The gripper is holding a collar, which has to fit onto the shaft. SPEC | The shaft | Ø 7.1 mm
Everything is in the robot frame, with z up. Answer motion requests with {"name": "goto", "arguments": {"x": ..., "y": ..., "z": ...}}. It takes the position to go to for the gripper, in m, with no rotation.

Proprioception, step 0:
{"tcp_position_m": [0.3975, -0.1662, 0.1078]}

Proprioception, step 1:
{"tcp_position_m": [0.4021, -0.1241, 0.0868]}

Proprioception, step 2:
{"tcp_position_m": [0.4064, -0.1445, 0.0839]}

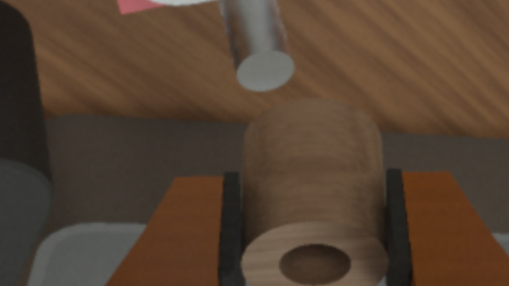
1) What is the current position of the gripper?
[0.4064, -0.1445, 0.0839]
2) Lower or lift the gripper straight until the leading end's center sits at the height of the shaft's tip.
{"name": "goto", "arguments": {"x": 0.4064, "y": -0.1445, "z": 0.0709}}
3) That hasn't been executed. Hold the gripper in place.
{"name": "goto", "arguments": {"x": 0.4064, "y": -0.1445, "z": 0.0839}}
